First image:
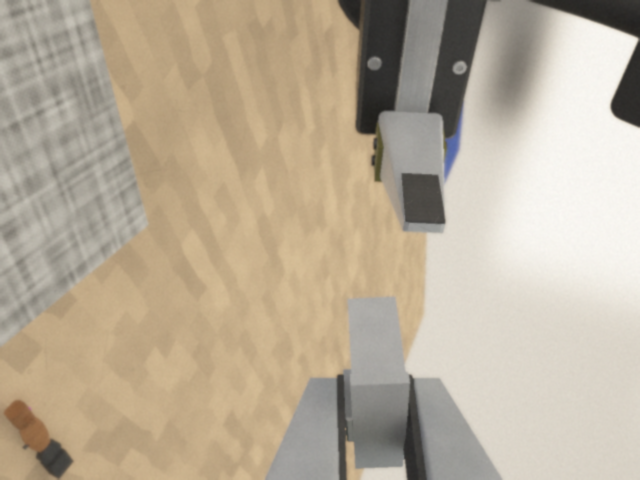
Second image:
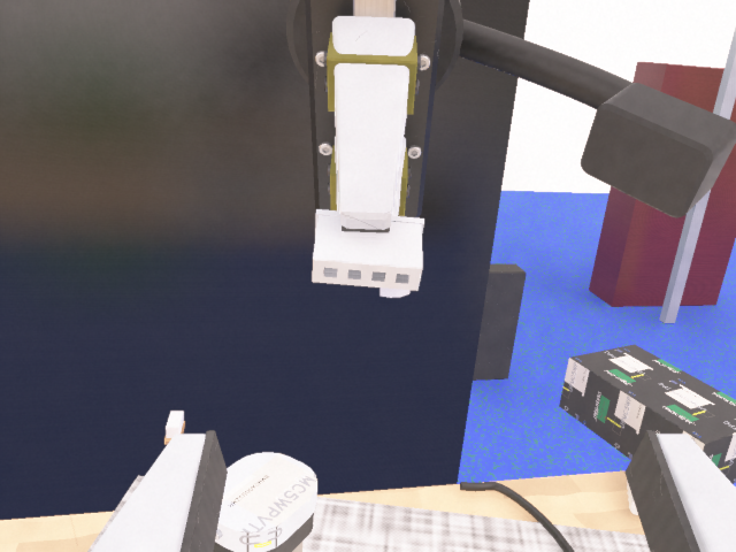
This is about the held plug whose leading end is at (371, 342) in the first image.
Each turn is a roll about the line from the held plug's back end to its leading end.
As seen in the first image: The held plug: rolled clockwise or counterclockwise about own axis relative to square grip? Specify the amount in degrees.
Counterclockwise, 4°
